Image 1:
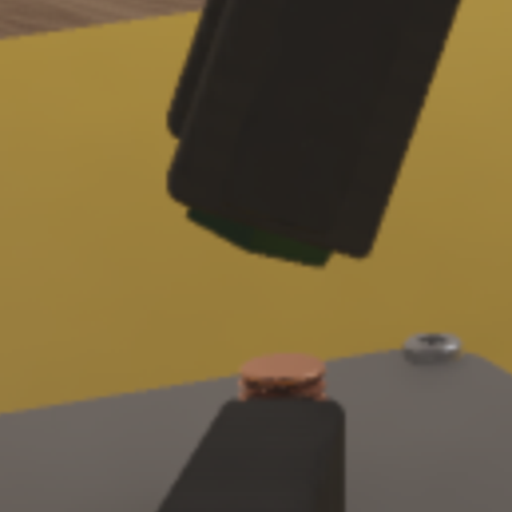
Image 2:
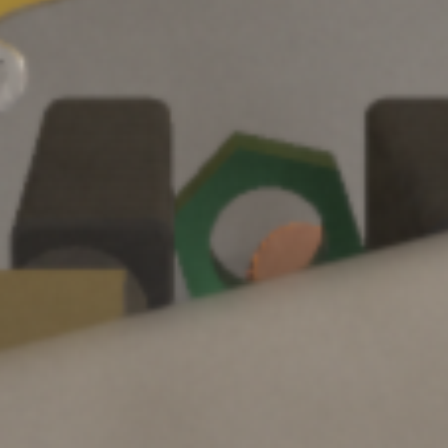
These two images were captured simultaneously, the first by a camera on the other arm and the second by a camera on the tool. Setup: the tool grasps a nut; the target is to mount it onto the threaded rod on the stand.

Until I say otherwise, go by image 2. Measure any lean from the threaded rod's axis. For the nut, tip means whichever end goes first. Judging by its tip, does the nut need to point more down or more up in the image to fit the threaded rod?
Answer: down

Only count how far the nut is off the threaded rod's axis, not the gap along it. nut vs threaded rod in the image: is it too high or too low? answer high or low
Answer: high

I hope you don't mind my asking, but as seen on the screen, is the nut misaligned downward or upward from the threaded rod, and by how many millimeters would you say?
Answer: Upward, 1.6 mm

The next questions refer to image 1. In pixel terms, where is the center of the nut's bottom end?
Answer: (260, 236)

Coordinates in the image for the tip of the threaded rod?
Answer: (282, 365)

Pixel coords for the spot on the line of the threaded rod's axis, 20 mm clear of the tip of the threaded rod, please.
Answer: (274, 148)

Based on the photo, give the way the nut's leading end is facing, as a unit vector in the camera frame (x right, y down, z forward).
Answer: [-0.34, 0.93, 0.12]

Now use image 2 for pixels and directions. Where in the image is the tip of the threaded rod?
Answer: (301, 272)

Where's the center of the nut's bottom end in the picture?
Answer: (264, 226)

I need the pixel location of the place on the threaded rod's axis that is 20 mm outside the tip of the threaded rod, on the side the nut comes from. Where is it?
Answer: (323, 233)

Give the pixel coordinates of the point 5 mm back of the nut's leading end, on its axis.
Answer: (267, 241)

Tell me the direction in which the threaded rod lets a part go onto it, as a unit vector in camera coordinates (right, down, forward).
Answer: [-0.02, 0.36, 0.93]

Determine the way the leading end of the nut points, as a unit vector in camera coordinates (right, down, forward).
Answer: [0.00, 0.00, 1.00]

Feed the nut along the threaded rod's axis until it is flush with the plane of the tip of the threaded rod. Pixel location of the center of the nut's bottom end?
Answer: (254, 251)

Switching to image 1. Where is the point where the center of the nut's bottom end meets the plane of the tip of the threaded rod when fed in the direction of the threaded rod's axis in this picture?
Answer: (266, 379)
